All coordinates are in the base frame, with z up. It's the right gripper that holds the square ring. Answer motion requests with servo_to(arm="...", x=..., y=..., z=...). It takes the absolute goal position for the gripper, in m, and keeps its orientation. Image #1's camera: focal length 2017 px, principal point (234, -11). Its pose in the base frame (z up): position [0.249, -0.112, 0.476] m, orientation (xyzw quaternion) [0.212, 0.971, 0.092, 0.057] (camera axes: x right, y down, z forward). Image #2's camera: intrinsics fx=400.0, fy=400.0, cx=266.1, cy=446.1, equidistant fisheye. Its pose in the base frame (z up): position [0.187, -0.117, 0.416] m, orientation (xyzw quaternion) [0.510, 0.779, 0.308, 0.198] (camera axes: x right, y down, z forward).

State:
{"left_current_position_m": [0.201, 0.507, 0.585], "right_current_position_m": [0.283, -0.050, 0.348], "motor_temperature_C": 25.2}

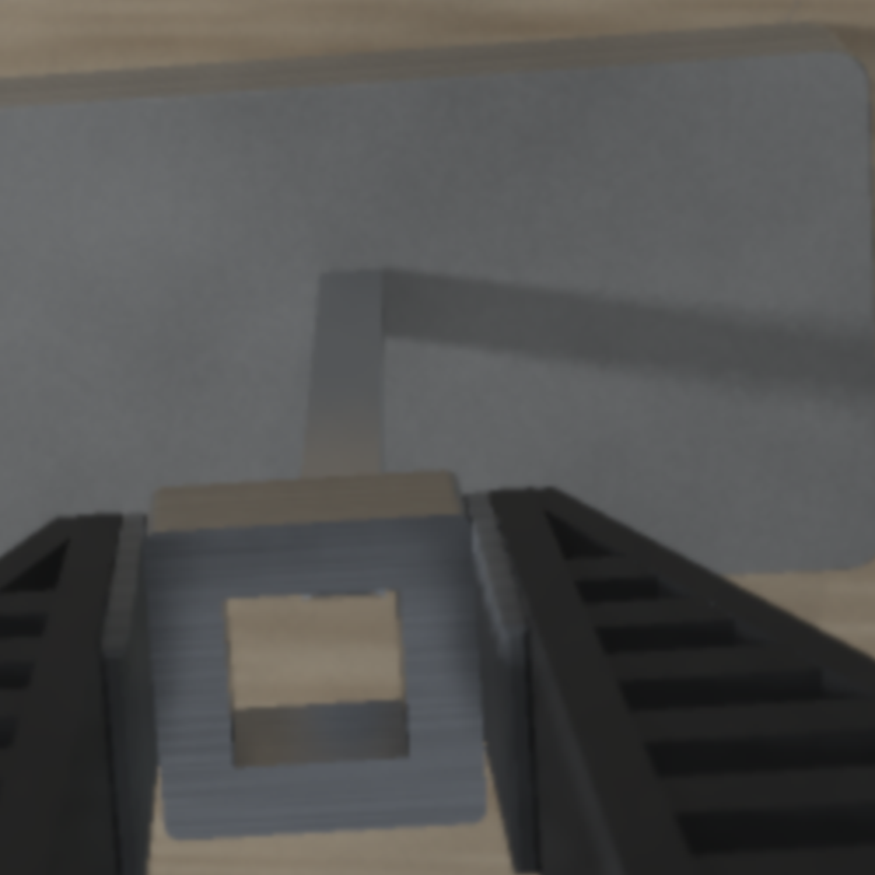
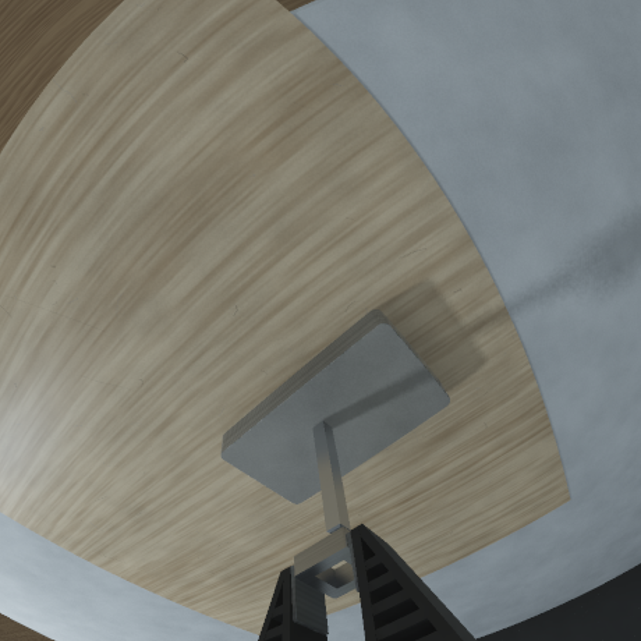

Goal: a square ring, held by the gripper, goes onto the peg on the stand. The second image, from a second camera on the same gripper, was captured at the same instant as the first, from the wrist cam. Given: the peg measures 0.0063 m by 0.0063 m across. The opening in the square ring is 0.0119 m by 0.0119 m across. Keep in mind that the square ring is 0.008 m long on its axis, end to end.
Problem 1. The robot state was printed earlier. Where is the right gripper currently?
[0.283, -0.050, 0.348]

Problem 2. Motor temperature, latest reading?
25.2 C
